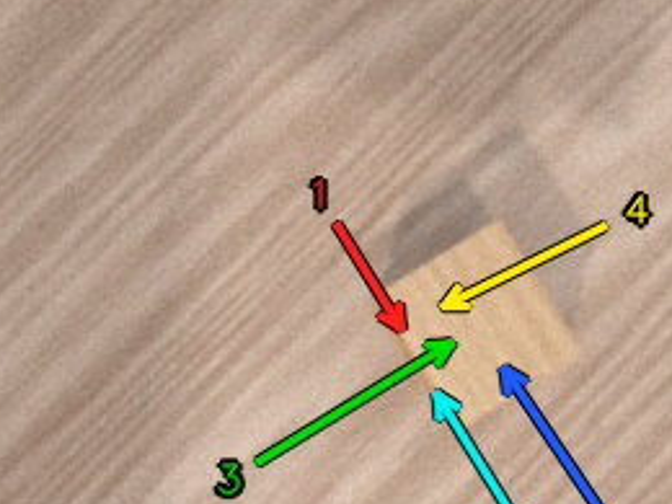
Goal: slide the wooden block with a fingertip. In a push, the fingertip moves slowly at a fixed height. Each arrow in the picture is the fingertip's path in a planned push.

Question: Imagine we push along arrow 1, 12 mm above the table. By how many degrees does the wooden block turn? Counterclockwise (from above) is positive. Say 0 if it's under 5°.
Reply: 30

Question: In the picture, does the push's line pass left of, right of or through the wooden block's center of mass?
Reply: Left of it
